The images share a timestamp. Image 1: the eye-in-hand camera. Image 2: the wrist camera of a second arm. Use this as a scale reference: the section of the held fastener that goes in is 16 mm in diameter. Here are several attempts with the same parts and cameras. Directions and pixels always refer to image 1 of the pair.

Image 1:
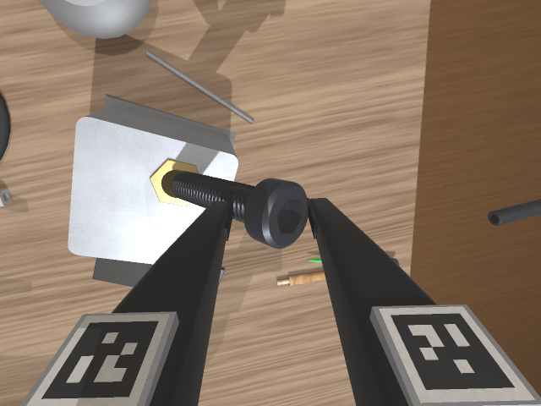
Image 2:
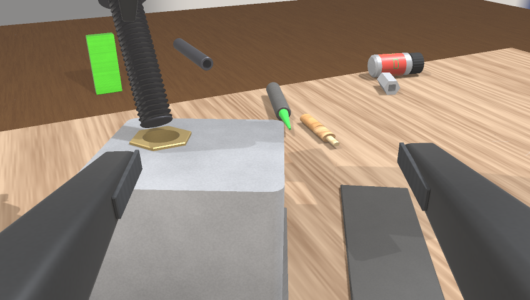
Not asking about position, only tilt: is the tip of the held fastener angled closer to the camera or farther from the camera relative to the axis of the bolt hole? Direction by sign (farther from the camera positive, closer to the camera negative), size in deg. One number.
19
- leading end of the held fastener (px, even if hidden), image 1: (184, 185)
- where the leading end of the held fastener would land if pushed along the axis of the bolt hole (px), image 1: (184, 181)

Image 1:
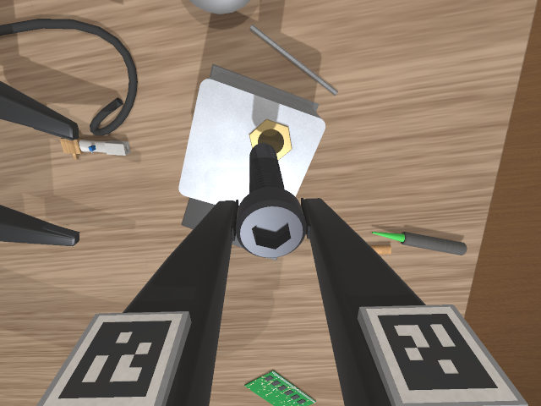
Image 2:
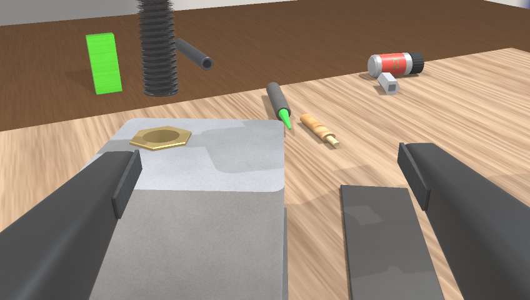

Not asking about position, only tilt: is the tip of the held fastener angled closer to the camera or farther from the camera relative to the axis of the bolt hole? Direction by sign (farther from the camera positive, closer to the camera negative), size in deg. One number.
-1
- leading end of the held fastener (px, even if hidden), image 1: (263, 155)
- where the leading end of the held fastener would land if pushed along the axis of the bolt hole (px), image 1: (263, 144)
